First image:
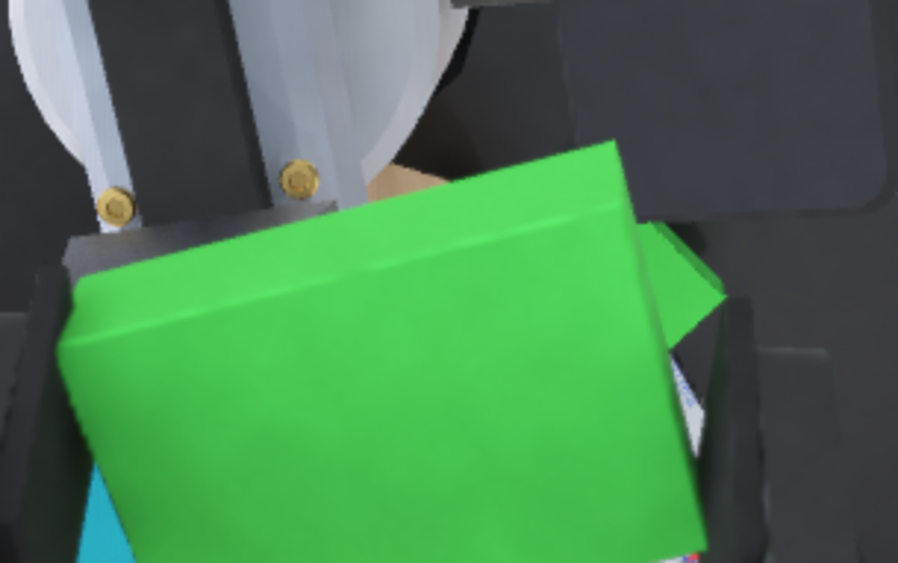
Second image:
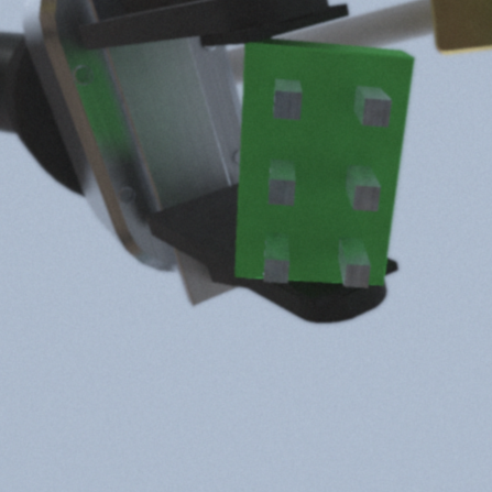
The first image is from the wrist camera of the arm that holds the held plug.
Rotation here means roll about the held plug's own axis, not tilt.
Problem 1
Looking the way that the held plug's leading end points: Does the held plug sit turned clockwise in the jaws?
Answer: No
